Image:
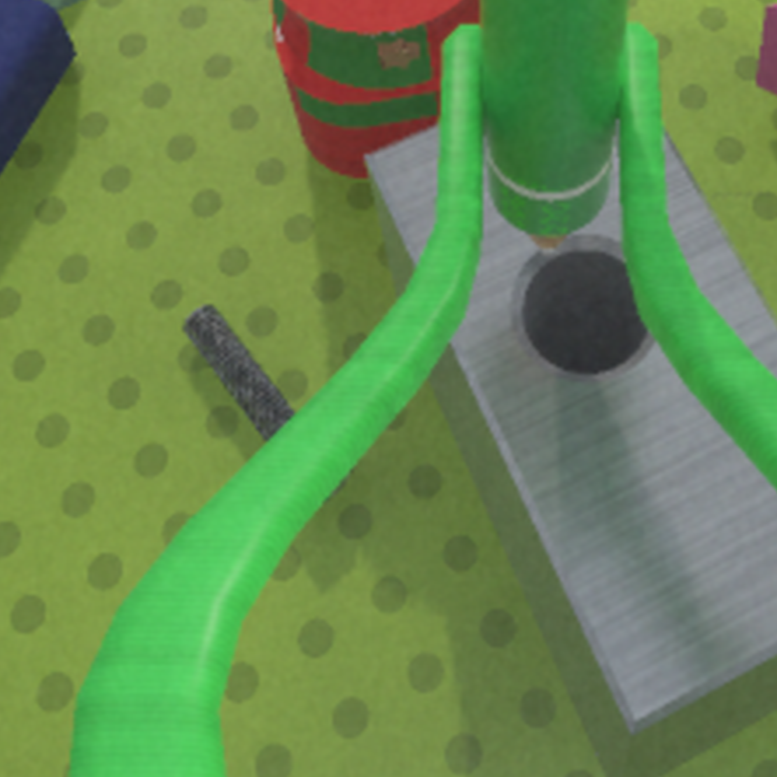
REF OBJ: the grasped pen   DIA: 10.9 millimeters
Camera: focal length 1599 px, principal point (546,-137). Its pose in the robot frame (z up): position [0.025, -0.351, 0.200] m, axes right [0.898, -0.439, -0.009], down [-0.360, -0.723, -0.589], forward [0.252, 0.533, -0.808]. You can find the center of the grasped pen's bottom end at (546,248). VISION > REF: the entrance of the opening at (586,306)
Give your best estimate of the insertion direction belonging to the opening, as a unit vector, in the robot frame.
[0.00, 0.00, -1.00]
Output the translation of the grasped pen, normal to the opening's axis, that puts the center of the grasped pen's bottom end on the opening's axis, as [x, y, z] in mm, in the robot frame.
[1.5, -5.7, 0.0]
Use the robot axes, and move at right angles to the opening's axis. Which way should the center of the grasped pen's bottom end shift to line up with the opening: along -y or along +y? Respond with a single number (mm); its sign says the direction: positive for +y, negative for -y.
-5.7
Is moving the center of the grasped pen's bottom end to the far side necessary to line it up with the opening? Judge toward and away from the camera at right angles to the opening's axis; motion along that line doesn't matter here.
No
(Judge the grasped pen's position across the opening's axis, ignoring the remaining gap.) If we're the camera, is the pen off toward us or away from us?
away from us
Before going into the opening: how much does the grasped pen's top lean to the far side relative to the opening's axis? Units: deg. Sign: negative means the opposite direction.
-0.8
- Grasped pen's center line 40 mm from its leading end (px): (552,50)
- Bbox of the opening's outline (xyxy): [522, 245, 650, 370]
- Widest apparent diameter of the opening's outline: 129 px
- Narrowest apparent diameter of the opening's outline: 125 px
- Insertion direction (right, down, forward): [0.01, 0.59, 0.81]
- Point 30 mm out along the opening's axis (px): (590,172)
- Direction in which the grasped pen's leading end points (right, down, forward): [-0.01, 0.58, 0.82]
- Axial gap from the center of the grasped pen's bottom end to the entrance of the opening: 3.5 mm
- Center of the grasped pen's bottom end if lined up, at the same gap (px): (586,292)
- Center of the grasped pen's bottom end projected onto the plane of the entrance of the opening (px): (547,262)
